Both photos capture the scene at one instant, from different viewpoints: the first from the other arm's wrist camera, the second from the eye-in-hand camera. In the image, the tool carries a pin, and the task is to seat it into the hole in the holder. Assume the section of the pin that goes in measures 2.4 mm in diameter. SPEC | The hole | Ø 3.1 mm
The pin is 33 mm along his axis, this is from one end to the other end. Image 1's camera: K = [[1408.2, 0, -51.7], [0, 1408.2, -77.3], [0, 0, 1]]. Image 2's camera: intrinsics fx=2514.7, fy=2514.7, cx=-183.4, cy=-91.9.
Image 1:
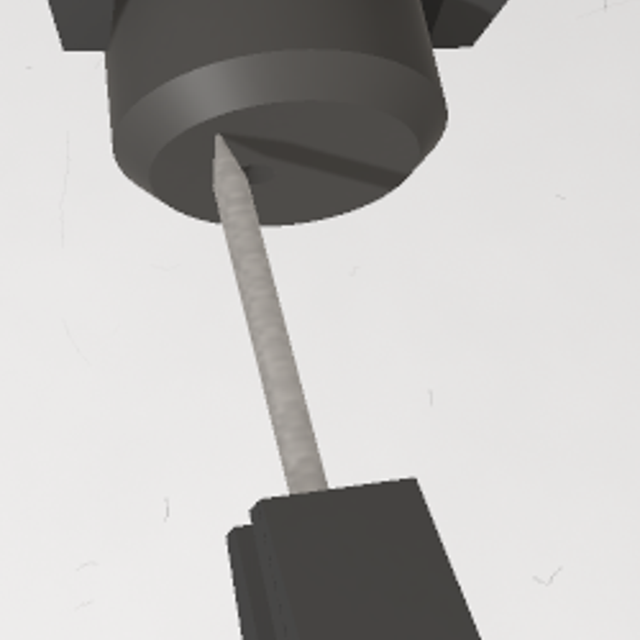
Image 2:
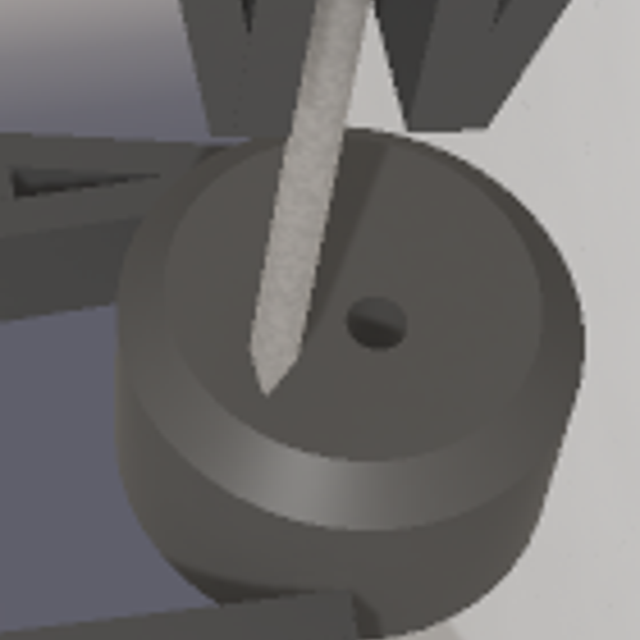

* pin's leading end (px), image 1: (218, 135)
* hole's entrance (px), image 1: (254, 175)
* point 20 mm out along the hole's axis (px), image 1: (297, 455)
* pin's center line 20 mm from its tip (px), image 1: (293, 431)
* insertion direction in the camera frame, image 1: [-0.01, -0.79, 0.61]
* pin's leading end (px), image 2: (266, 392)
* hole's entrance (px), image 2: (376, 322)
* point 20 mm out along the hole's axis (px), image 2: (414, 99)
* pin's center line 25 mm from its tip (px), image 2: (331, 50)
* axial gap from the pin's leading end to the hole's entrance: 0 mm
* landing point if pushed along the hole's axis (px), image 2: (265, 393)
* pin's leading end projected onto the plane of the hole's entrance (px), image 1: (217, 133)
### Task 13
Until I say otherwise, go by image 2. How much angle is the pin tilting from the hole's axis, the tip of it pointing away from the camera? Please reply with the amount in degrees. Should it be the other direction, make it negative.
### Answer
-8.2
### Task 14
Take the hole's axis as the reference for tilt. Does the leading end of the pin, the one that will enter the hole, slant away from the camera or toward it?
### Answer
toward
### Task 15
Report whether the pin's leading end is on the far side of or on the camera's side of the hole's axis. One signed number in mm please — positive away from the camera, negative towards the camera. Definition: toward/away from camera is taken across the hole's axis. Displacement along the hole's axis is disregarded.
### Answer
-5
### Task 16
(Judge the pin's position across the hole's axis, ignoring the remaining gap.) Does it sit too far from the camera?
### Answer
No.
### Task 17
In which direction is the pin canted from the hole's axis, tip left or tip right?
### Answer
left
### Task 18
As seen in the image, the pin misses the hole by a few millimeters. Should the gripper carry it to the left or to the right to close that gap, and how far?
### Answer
To the right, 5 mm
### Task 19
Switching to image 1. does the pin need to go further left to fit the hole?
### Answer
no
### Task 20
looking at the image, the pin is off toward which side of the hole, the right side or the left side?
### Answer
the left side
